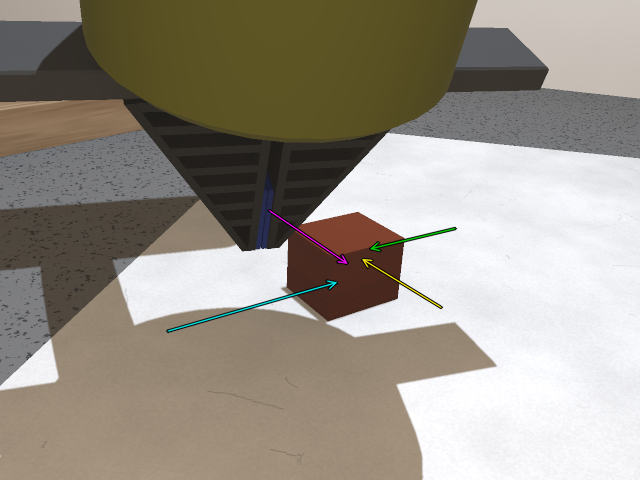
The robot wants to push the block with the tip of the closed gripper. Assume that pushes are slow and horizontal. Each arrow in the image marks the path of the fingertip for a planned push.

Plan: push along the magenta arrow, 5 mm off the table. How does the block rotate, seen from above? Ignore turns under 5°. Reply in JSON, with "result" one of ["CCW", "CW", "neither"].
{"result": "CW"}

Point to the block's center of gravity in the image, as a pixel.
(343, 263)
